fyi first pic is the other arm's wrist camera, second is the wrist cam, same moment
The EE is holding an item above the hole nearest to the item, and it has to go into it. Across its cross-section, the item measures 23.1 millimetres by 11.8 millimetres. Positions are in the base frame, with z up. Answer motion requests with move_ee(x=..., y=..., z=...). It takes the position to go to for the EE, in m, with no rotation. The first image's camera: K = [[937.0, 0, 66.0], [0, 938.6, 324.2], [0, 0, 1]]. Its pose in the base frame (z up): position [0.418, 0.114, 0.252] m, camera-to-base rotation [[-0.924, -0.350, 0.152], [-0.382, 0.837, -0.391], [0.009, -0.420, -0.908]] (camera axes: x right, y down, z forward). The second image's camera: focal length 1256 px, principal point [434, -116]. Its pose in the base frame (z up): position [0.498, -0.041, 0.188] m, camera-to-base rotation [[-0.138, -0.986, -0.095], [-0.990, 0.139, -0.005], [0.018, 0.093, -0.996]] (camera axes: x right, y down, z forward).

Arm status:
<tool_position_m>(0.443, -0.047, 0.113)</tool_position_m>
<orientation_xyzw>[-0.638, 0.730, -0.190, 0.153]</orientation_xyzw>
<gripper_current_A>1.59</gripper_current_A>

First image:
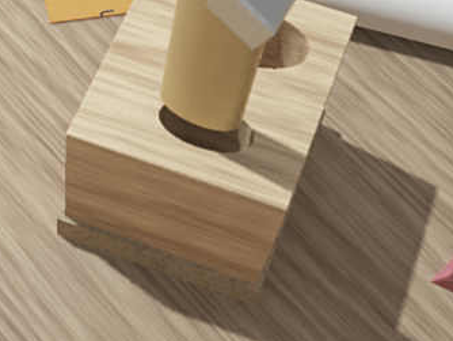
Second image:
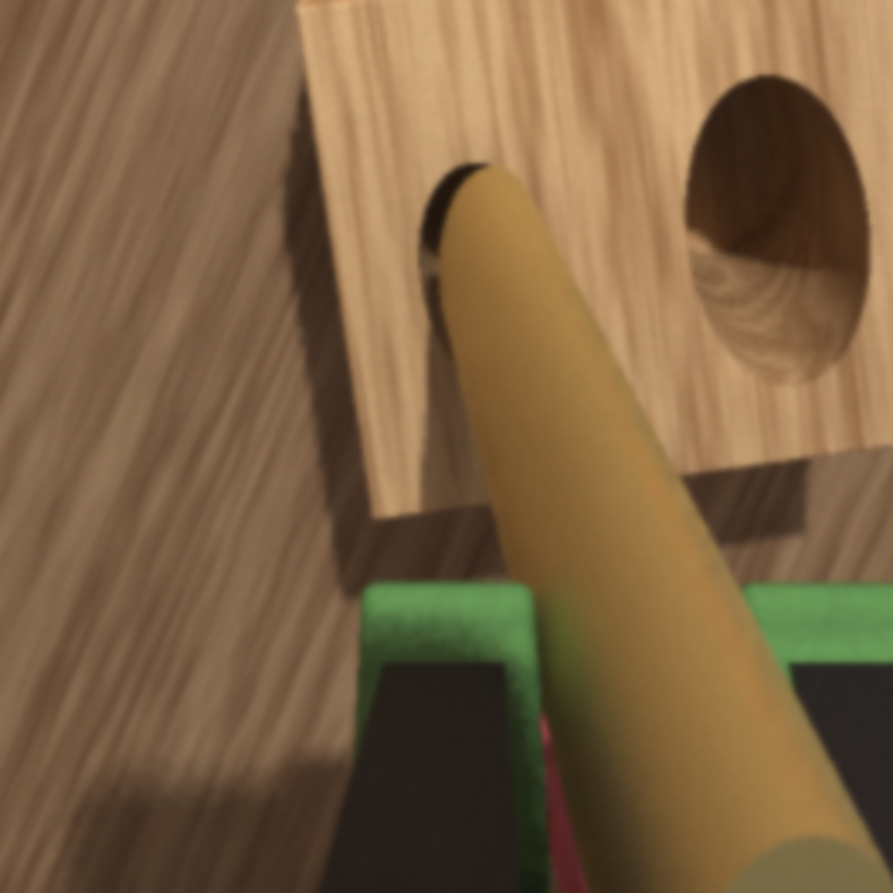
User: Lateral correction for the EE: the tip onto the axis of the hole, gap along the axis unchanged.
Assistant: move_ee(x=0.440, y=-0.046, z=0.113)
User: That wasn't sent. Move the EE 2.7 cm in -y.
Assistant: move_ee(x=0.443, y=-0.074, z=0.113)
